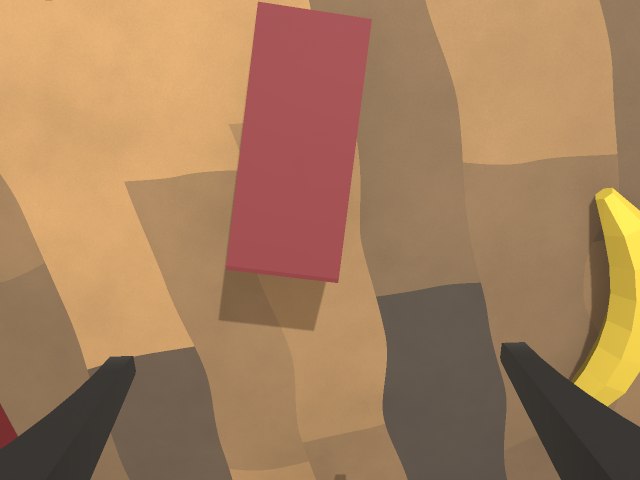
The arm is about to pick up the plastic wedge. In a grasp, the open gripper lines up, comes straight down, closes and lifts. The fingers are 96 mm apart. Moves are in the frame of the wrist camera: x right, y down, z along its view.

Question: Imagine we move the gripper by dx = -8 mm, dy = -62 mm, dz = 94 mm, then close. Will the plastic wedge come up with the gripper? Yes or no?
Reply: No
